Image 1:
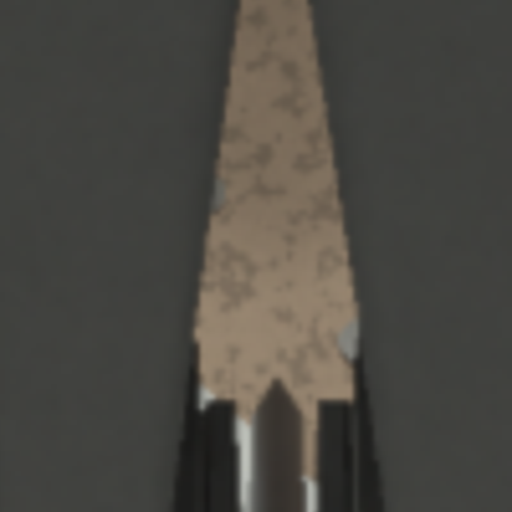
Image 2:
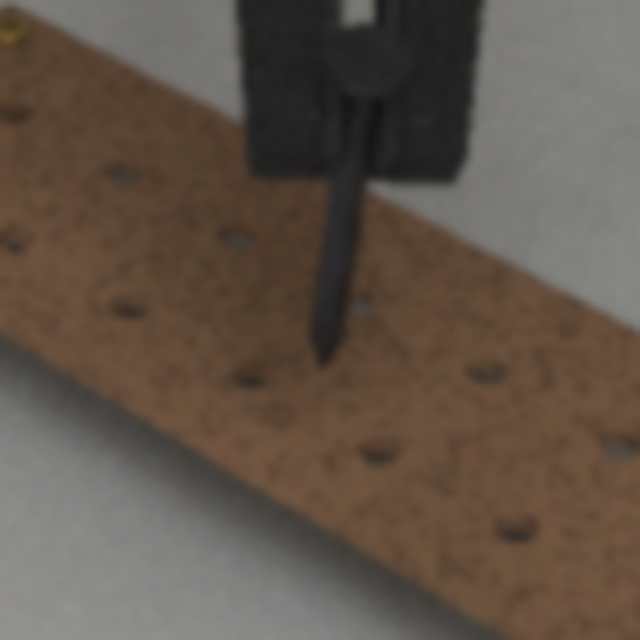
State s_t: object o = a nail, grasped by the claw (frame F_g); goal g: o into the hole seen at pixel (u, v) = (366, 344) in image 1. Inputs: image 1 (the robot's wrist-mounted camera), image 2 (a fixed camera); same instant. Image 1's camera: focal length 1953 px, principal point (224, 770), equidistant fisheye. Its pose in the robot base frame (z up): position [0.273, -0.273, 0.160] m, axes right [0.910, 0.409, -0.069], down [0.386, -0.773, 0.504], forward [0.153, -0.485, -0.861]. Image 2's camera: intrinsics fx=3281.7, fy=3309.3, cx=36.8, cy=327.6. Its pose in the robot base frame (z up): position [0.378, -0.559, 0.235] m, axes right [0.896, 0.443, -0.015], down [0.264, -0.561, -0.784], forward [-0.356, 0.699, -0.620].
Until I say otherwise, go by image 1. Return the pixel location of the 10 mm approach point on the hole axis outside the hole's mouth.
(365, 386)

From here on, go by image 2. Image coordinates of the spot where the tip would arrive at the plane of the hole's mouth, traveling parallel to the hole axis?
(317, 446)

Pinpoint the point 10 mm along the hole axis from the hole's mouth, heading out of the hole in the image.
(384, 374)

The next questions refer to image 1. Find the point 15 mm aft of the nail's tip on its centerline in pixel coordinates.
(277, 498)

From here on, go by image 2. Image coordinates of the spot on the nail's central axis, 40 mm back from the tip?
(361, 97)

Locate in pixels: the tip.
(321, 369)

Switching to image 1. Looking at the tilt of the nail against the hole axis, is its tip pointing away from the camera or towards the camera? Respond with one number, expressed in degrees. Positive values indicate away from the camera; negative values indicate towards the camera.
-12.6

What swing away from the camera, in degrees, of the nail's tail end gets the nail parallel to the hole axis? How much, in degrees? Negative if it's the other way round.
-12.6

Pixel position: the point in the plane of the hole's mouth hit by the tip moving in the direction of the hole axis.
(283, 337)

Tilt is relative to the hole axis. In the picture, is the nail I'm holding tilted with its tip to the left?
Yes

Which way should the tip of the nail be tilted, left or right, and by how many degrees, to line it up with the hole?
Right, 3.3 degrees

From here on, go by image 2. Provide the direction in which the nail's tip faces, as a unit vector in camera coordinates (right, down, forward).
[-0.03, 0.63, 0.78]

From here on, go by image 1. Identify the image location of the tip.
(277, 379)

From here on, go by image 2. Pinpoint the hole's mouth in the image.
(380, 450)

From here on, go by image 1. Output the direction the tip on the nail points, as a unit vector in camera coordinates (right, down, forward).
[0.02, -0.68, 0.73]
